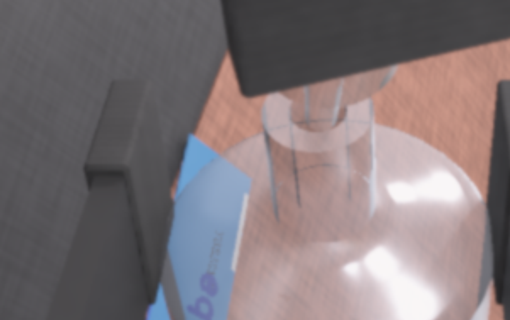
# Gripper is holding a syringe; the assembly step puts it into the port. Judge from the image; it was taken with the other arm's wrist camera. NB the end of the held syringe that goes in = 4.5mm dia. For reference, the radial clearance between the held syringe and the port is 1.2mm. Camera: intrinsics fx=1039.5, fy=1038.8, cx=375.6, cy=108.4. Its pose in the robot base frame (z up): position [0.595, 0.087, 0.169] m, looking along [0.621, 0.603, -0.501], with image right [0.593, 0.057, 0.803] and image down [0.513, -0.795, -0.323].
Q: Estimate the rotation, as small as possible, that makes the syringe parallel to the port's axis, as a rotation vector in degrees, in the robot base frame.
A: [-12, -6, -15]

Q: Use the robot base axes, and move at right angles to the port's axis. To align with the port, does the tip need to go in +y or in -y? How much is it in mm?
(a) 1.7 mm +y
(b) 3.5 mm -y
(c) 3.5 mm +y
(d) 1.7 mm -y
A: a

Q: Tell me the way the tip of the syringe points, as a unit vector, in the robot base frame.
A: [0.73, 0.20, -0.65]

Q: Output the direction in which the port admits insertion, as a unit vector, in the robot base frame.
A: [0.81, -0.14, -0.57]

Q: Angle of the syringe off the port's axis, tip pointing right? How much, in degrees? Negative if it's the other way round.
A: -3.3

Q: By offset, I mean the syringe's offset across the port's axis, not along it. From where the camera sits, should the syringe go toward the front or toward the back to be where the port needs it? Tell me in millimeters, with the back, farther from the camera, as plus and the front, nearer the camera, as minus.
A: +1.8 mm

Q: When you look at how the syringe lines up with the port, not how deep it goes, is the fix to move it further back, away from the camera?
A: Yes

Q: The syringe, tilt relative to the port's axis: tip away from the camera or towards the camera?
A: away

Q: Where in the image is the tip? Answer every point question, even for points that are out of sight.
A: (321, 117)

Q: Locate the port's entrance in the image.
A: (317, 111)

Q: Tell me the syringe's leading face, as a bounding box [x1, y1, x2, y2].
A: [305, 103, 336, 131]

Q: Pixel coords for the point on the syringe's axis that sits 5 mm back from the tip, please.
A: (322, 98)

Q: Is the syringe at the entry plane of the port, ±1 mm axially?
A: yes

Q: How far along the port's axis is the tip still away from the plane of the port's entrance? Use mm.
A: 0.7 mm

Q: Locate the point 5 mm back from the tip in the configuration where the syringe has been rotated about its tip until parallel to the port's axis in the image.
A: (318, 85)

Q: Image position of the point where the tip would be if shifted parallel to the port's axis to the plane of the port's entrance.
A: (321, 121)
